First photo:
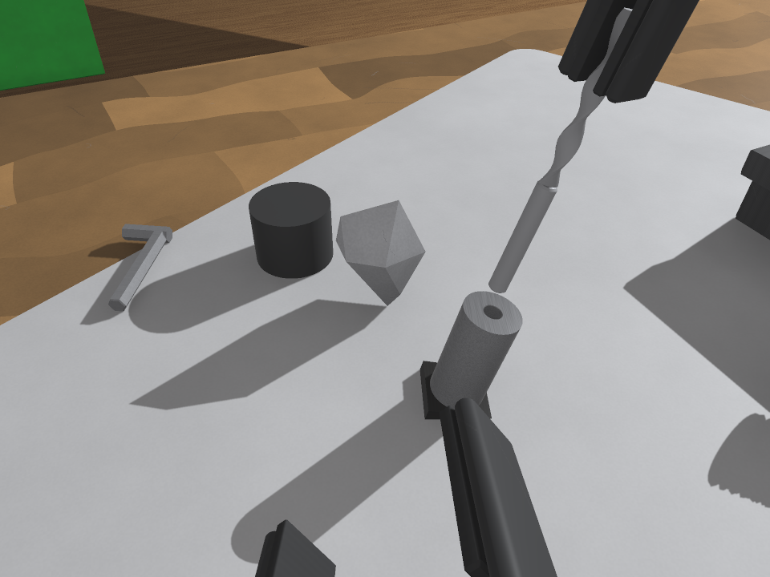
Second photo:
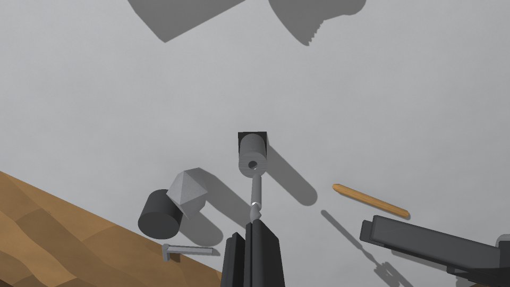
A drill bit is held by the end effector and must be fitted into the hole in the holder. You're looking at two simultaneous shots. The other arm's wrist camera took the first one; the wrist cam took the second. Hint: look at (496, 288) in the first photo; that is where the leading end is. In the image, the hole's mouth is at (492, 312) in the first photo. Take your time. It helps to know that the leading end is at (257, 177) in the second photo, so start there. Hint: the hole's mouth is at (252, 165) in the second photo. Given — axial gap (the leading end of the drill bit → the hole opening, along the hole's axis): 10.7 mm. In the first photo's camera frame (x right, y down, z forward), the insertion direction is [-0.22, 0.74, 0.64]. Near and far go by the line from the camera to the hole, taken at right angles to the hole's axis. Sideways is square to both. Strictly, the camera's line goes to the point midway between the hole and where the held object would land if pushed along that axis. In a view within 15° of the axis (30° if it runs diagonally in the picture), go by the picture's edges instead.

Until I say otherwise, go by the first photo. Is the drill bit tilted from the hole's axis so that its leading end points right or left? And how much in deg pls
left, 1°

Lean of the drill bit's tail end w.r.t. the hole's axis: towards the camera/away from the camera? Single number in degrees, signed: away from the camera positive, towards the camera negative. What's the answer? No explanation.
3

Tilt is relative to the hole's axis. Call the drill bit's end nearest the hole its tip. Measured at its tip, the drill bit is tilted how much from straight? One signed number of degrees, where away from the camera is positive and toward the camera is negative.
-3°

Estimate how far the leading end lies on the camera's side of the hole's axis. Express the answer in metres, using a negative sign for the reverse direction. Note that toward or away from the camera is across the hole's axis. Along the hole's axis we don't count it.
0.0034

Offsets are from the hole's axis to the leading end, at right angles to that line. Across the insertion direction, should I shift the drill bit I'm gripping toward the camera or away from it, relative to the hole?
I should shift it away from the camera.
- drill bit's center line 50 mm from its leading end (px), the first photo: (580, 118)
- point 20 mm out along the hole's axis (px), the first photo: (518, 258)
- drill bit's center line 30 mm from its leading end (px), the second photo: (256, 204)
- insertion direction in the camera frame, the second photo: [-0.01, -0.36, 0.93]
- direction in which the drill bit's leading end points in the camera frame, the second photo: [0.03, -0.32, 0.95]
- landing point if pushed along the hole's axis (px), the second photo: (256, 169)
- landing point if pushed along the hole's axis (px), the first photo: (483, 316)
